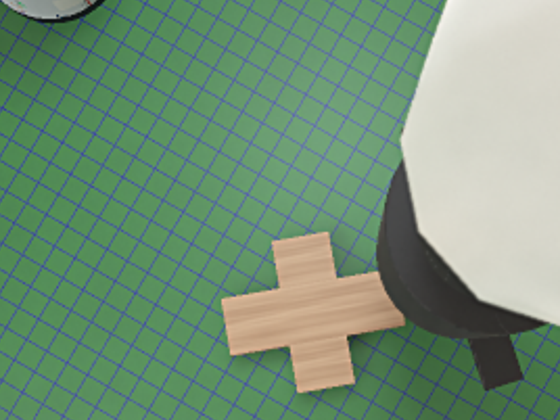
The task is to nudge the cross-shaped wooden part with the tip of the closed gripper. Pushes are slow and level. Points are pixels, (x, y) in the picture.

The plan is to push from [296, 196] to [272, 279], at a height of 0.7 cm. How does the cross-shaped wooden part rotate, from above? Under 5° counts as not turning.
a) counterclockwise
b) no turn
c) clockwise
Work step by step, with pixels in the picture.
In the picture, it goes mostly down.
The center of mass is at [313, 312].
The push's line passes left of the center of mass.
Pushing down, left of the center of mass, turns it counterclockwise.
Answer: a
